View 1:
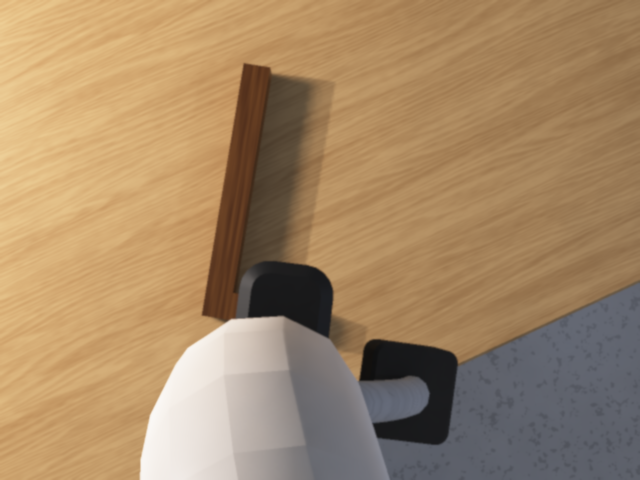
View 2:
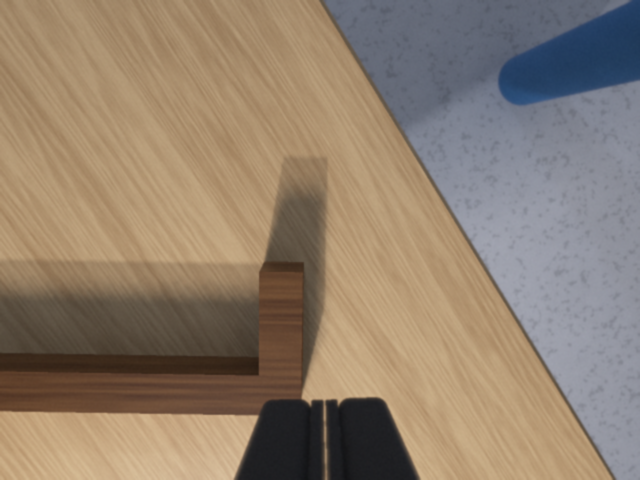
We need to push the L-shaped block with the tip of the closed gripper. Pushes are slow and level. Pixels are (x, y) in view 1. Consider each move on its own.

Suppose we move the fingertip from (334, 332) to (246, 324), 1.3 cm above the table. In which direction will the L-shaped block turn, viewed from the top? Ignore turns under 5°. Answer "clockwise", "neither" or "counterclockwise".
clockwise

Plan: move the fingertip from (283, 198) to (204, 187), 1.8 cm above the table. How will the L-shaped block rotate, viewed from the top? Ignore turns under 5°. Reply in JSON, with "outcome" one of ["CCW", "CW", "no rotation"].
{"outcome": "CCW"}

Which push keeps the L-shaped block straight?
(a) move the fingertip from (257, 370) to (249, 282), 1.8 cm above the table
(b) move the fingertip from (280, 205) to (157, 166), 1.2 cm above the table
(a)
